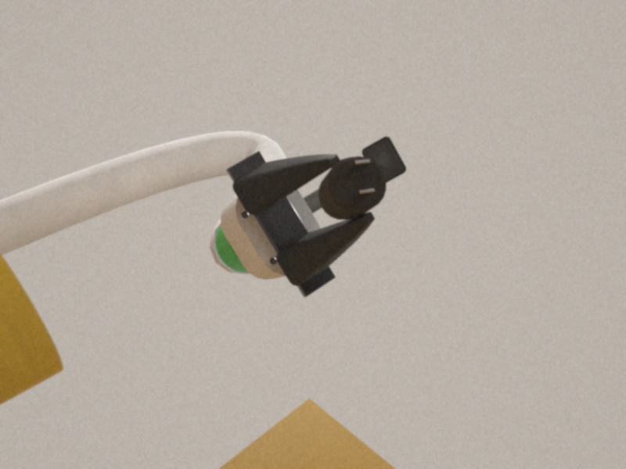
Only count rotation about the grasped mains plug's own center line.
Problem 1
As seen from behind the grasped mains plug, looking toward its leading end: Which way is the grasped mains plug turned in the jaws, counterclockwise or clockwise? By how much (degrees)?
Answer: 24° counterclockwise
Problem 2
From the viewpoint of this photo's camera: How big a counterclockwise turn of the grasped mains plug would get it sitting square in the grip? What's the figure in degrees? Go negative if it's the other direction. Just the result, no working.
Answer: 24
